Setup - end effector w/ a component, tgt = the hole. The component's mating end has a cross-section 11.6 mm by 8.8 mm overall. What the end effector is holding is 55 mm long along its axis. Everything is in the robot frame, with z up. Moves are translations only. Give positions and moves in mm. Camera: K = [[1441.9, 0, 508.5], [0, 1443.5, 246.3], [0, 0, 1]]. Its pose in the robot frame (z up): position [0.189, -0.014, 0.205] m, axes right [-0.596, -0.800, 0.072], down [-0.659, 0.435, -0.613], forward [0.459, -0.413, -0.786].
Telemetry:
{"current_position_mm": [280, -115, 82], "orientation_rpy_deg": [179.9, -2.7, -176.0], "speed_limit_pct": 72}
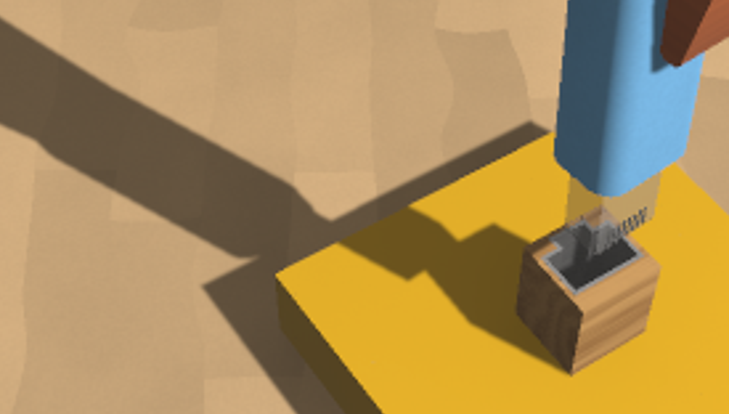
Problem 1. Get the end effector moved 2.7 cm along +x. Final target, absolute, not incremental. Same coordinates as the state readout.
[307, -115, 82]

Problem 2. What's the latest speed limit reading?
72%
